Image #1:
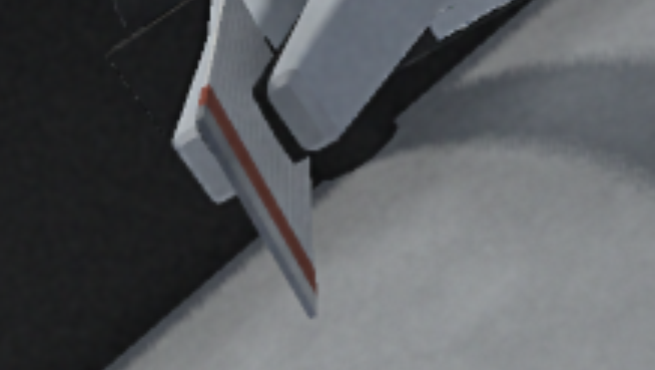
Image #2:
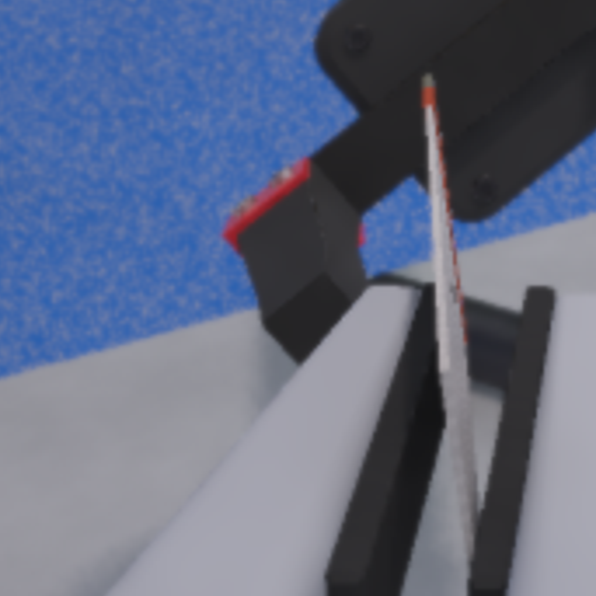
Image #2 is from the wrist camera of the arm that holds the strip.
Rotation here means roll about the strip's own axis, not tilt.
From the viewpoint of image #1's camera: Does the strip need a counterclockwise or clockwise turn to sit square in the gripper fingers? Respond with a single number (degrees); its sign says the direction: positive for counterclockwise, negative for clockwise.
8
